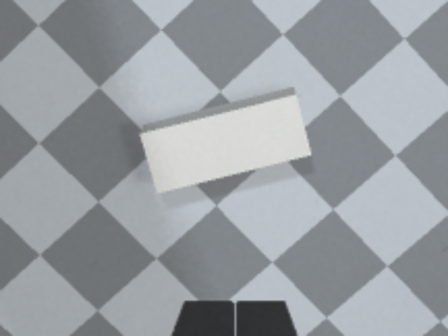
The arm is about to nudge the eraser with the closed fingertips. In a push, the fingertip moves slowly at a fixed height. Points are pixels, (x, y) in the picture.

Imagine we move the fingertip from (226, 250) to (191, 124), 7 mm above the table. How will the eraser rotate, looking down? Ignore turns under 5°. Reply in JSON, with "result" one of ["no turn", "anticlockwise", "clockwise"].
{"result": "clockwise"}

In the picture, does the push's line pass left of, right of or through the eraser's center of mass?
Left of it

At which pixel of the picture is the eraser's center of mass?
(226, 139)
